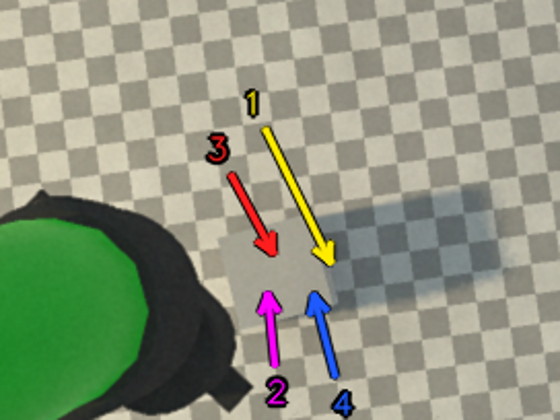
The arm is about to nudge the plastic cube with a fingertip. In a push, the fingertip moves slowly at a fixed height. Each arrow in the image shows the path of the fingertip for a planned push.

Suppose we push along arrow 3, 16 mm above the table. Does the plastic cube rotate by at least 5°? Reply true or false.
false
